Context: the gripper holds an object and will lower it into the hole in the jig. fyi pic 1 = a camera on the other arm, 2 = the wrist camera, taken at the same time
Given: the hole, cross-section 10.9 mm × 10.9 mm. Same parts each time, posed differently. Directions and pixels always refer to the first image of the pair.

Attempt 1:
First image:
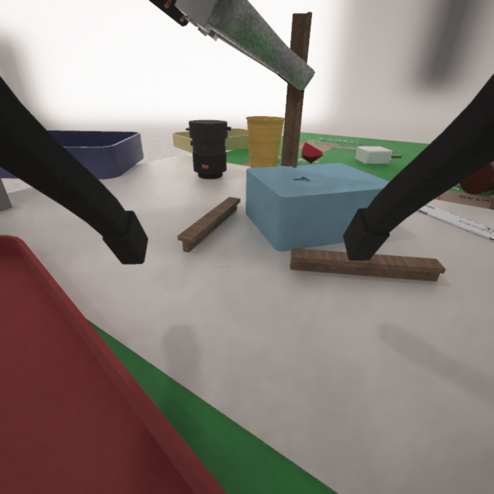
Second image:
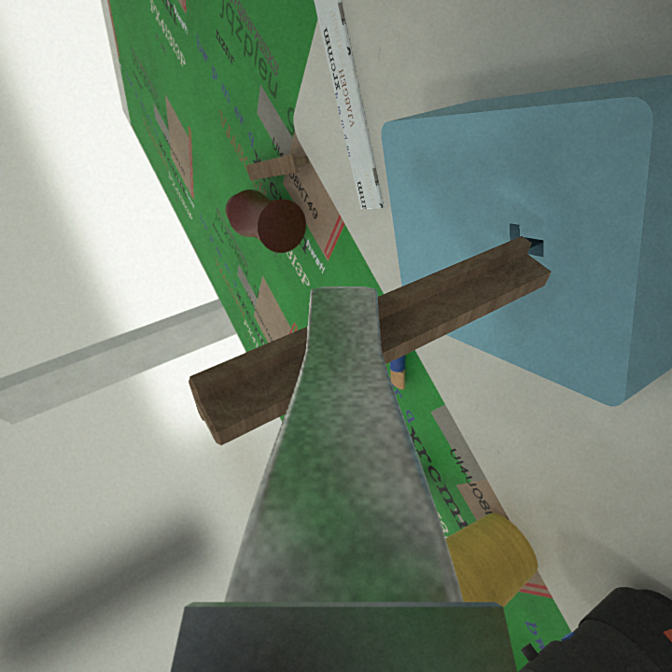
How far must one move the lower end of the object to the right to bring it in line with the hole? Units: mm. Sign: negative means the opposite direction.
+9.3

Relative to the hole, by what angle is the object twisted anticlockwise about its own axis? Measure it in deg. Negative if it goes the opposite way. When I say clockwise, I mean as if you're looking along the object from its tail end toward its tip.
-24.8

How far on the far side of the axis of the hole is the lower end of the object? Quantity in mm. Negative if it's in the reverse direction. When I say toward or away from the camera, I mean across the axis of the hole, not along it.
-4.7

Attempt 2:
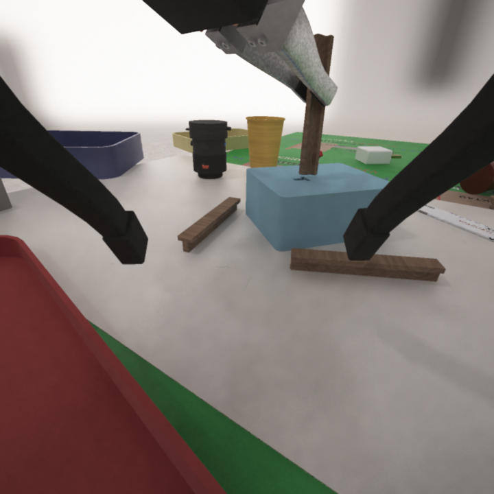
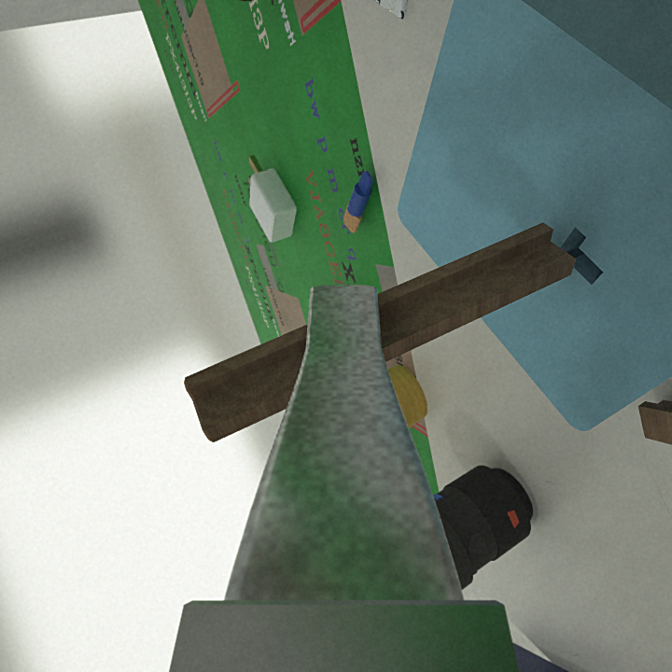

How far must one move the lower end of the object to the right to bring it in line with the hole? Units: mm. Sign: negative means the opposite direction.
-3.5

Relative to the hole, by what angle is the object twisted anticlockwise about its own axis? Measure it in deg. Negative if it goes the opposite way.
+15.7

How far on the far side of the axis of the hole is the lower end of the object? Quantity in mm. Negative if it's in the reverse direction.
+1.7

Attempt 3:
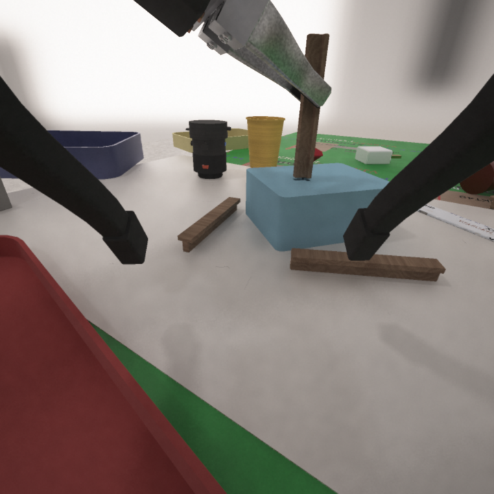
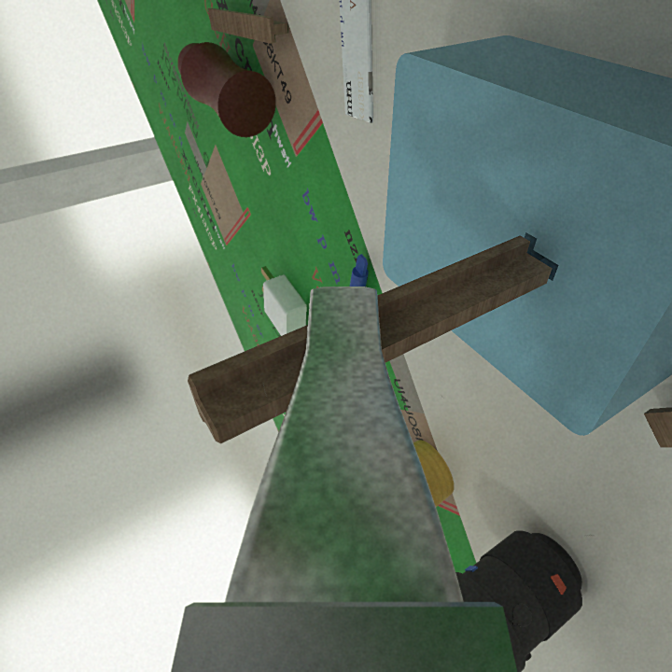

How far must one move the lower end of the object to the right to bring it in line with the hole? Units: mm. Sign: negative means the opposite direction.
0.0

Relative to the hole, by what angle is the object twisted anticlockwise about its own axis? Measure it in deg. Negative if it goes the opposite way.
0.0

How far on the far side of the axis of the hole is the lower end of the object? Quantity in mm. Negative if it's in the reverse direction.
0.0

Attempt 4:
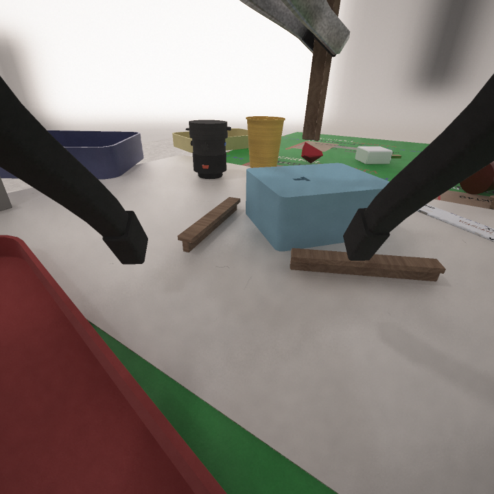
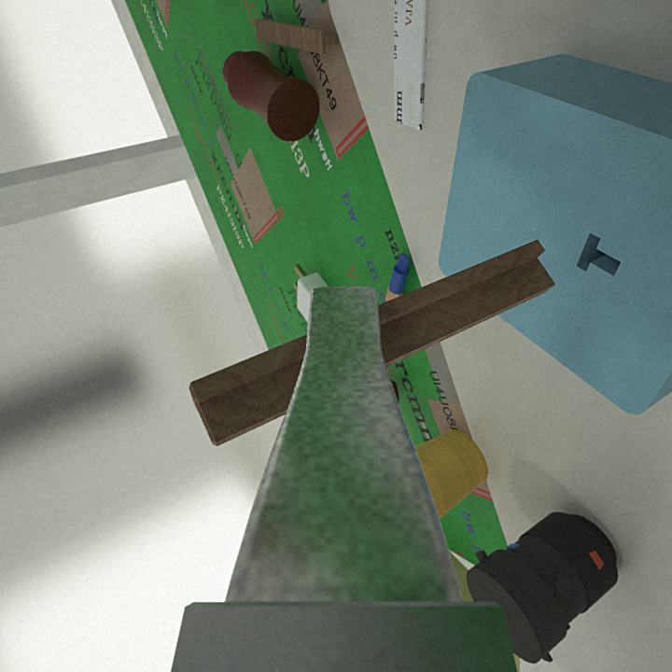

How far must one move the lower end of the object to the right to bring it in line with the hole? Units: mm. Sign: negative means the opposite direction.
-3.4

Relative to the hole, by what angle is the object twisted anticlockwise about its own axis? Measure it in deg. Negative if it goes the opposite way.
-26.5

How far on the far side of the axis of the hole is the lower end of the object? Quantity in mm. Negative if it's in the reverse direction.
-7.3
